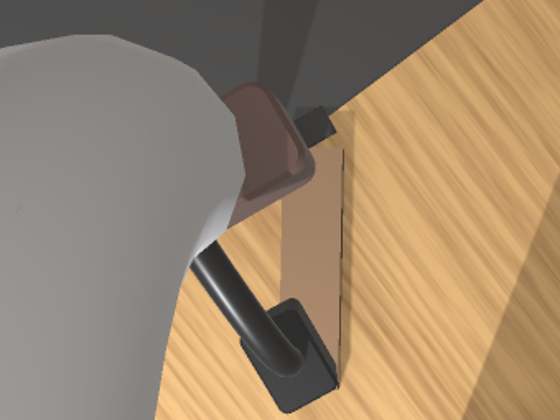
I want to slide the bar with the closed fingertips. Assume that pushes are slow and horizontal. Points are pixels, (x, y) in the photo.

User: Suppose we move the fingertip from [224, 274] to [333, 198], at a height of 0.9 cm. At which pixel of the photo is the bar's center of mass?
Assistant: [311, 268]

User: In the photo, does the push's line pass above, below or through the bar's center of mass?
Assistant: Above it

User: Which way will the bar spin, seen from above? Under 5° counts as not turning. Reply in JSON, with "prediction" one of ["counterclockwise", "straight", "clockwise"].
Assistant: {"prediction": "clockwise"}
